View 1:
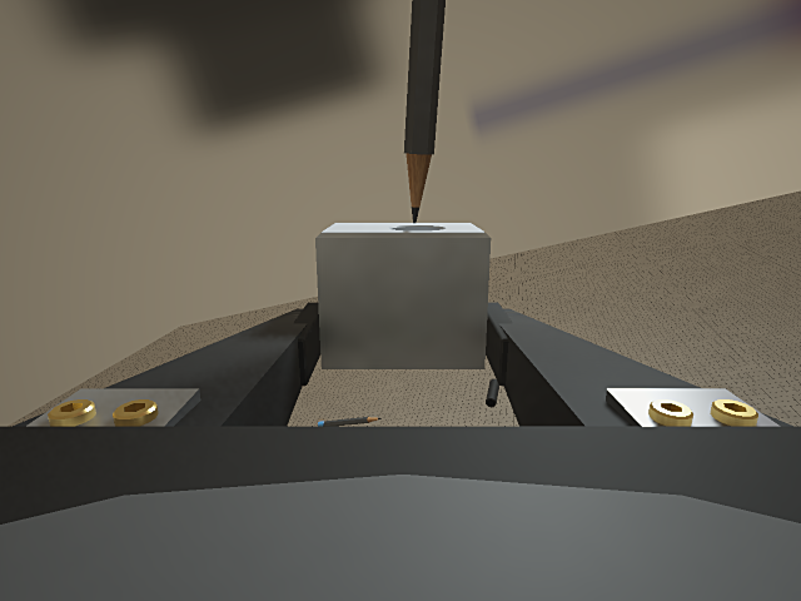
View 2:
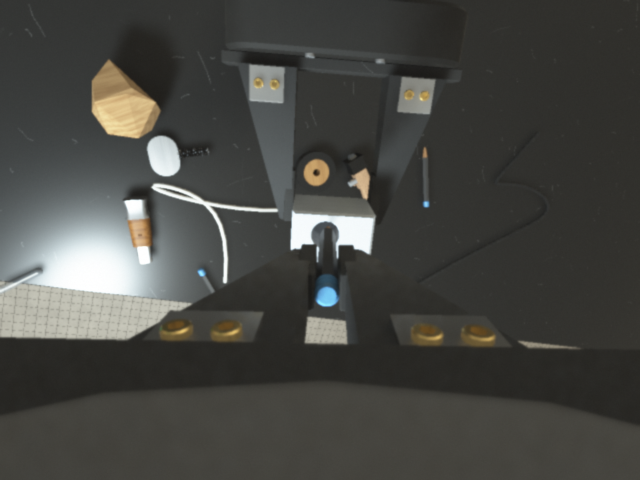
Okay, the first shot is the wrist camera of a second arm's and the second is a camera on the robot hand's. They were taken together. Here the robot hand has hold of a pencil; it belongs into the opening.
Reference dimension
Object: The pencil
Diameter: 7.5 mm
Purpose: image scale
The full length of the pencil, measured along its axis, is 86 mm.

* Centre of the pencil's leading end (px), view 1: (414, 223)
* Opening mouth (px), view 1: (416, 227)
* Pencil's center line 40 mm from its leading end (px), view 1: (425, 50)
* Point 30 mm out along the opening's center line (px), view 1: (417, 109)
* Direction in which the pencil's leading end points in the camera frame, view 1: [-0.06, 0.94, 0.33]
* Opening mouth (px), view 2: (325, 234)
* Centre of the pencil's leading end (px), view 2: (327, 226)
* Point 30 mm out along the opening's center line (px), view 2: (328, 257)
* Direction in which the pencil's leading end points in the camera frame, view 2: [0.02, -0.26, 0.97]
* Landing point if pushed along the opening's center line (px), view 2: (327, 225)
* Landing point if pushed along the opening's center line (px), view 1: (414, 230)
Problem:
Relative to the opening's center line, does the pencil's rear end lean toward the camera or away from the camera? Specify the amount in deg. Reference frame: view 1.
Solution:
Toward, 5°
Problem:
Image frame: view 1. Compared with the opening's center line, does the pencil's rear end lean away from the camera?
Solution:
No
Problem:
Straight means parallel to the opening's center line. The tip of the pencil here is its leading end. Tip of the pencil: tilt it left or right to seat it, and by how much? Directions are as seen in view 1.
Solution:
Right by 3°
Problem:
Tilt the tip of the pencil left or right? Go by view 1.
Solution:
Right
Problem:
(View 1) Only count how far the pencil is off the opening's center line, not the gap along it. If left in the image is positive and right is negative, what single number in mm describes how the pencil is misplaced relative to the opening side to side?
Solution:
+0.6 mm
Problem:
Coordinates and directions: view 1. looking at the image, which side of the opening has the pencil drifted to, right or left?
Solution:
left
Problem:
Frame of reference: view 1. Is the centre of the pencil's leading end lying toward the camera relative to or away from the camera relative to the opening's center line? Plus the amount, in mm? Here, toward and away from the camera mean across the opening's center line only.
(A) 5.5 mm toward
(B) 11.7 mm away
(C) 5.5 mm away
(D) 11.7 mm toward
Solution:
A
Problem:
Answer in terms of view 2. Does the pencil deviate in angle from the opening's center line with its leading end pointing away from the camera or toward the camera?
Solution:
Away
